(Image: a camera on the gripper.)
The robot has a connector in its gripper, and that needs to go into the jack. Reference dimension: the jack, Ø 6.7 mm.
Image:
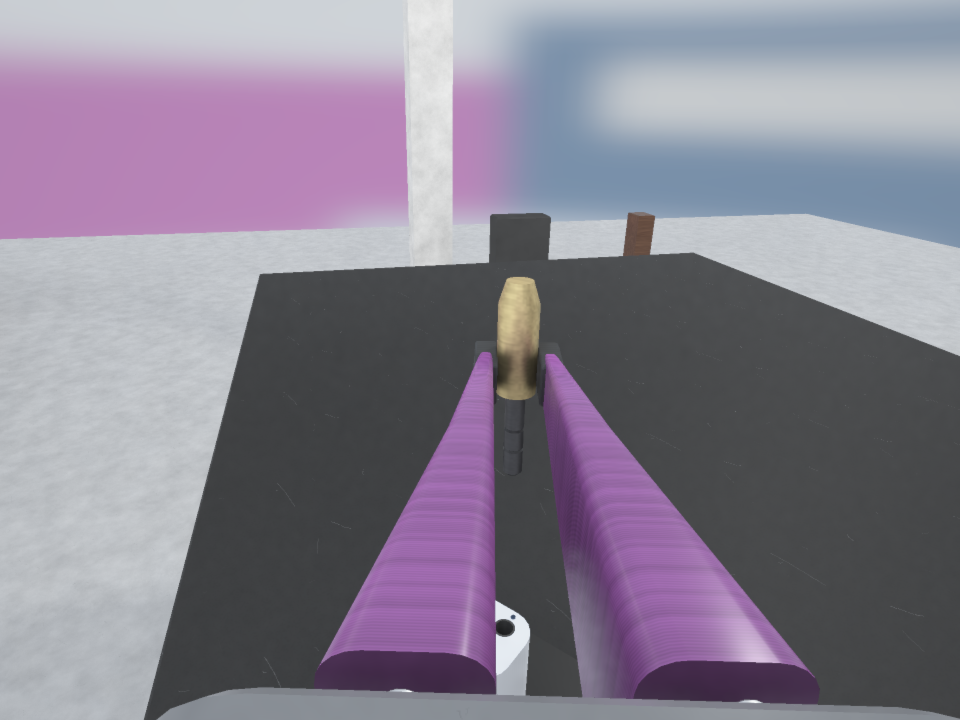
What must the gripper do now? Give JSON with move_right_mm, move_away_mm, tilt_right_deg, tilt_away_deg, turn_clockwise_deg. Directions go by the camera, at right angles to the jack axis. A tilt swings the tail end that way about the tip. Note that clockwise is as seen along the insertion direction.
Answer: {"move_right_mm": -0.1, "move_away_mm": -0.1, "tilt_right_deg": 0, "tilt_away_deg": 0, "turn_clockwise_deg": 0}
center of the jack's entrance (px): (504, 627)
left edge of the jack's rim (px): (495, 627)
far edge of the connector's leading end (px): (512, 468)
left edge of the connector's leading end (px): (505, 471)
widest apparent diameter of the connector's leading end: 13 px
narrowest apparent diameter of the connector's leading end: 8 px
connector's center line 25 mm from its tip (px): (515, 405)
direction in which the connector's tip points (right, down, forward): [-0.01, 0.92, 0.40]
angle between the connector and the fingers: 90°
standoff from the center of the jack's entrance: 71 mm
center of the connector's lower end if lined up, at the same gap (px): (511, 472)
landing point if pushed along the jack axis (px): (504, 627)
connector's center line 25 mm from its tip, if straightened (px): (515, 405)
